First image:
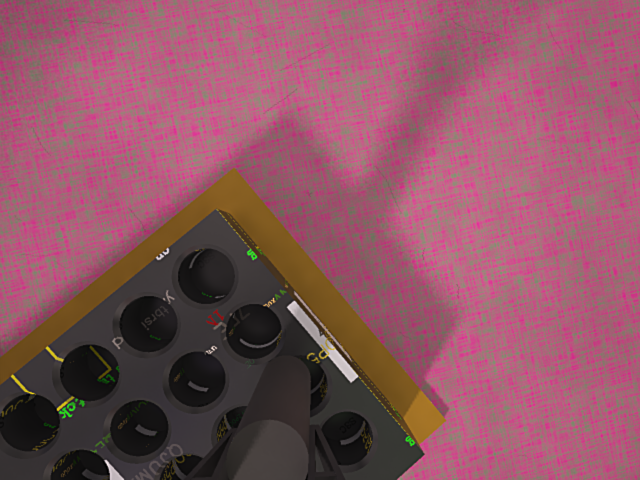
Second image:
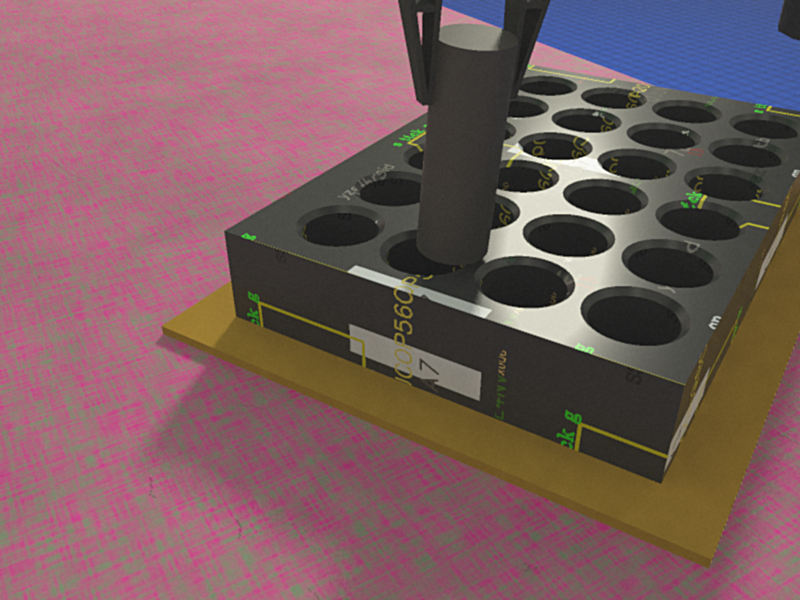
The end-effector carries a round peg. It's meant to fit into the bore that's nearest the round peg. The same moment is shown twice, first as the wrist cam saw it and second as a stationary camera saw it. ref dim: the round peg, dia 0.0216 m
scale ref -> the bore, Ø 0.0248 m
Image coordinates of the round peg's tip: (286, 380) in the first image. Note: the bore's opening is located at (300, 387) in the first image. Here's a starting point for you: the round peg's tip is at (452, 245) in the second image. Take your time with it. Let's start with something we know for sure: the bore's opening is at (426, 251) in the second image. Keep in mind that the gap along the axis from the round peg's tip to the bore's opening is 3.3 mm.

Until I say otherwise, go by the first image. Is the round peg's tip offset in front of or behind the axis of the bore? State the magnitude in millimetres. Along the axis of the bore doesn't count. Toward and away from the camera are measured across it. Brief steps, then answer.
The first image: tip at (286, 380), bore at (300, 387)
The second image: tip at (452, 245), bore at (426, 251)
Let g be the gap along the axis, d the offset away from the first image's camera, and s the offset to the right in the first image
s ≈ -6.4 mm
In the first image it looks -3.2 mm out along the axis: 0.39 g + 0.92 d + 0.04 s = -3.2
In the second image it looks 1.8 mm out along the axis: 0.87 g + 0.47 d - 0.16 s = 1.8
Solving: g = 3.4 mm, d = -4.6 mm
Final answer: 4.6 mm in front
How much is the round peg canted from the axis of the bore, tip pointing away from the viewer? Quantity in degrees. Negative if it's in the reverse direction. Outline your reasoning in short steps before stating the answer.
If it were straight, the round peg would be seen about 22° from end-on
It's seen about 19° from end-on
Its rear end leans 22 - 19 = 3° toward the viewer, so its tip points away from the viewer
Final answer: 3
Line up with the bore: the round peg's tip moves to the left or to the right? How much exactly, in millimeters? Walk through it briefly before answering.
Tip at (286, 380), bore at (300, 387)
Gap along the axis ≈ 3.3 mm
Pushed straight in, it lands at (286, 377)
Its miss has a component of 14.4 px to the left
Scale that way ≈ 2.25 px/mm
Offset = 14.4 / 2.25 = 6.4 mm
Final answer: 6.4 mm right
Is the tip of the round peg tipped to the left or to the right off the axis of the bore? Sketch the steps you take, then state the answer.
Tip at (286, 380)
50 mm back along its center line: (272, 438)
If it were straight, that would be at (281, 448)
The difference has a component of 8.8 px to the left
At about 3.41 px/mm, that's 8.8 / 3.41 = 2.6 mm
Its rear end leans asin(2.6 / 50) = 3° that way, so its tip points to the right
Final answer: right
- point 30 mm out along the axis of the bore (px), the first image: (301, 422)
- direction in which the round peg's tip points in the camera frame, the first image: [-0.02, 0.05, 1.00]
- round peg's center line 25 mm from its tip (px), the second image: (460, 169)
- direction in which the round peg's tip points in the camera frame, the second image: [-0.06, 0.81, 0.58]
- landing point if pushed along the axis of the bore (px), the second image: (451, 255)
